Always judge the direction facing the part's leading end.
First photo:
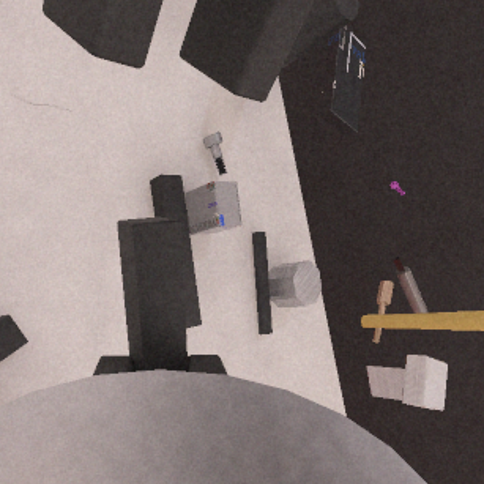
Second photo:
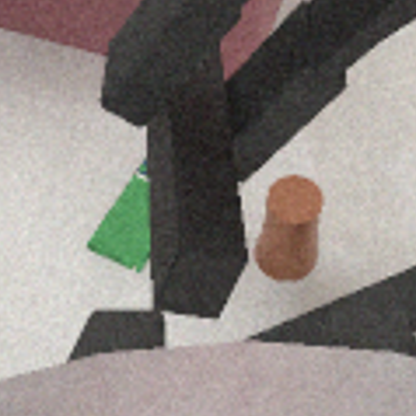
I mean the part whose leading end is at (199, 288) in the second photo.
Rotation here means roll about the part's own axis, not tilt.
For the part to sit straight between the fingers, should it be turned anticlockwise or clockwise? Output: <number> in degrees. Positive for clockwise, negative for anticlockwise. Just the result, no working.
18
